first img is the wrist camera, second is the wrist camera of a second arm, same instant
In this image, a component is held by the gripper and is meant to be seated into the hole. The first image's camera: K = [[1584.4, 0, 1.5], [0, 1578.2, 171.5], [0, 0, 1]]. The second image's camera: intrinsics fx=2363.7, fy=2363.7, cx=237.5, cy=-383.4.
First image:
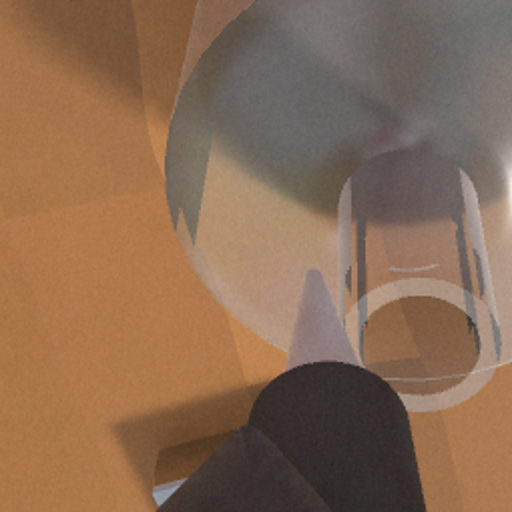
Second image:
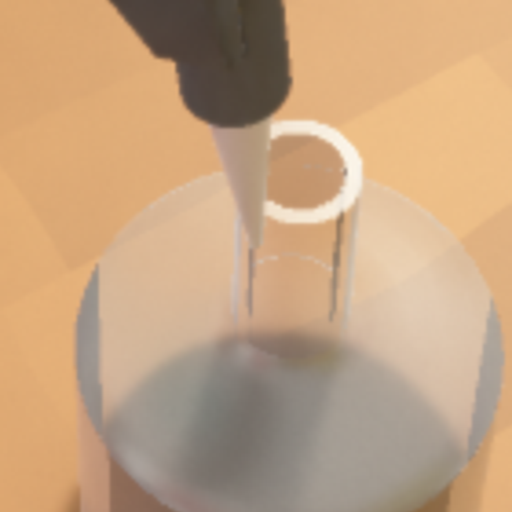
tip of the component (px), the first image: (313, 276)
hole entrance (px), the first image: (419, 346)
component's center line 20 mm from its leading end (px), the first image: (322, 373)
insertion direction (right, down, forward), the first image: [0.19, -0.44, 0.88]
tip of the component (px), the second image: (255, 242)
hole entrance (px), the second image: (299, 170)
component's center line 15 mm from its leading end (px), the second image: (246, 165)
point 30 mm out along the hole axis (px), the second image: (309, 16)
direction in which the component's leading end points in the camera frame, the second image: [0.08, 0.77, 0.63]
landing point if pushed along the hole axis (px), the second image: (255, 258)
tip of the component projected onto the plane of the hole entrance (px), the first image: (313, 260)
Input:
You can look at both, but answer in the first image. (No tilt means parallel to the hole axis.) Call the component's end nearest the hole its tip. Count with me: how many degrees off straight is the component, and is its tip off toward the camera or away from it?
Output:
5 degrees, away from the camera.
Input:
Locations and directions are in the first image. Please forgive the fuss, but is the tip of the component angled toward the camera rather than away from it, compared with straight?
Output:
No
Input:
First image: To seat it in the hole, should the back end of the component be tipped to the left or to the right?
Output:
left
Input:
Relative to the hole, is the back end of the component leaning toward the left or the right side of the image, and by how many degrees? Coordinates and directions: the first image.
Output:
Toward the right side, 3 degrees
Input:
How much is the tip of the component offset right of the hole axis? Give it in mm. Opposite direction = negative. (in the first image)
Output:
-10
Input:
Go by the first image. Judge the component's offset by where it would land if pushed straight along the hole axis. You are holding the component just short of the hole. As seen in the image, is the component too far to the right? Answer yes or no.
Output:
No
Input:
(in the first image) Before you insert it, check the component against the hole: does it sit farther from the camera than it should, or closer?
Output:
Closer
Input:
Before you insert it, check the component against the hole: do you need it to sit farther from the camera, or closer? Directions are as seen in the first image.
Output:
Farther
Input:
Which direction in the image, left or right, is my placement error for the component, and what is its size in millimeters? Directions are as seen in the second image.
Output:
Left, 5 mm
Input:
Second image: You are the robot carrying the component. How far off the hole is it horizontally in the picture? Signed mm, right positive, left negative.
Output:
-5 mm
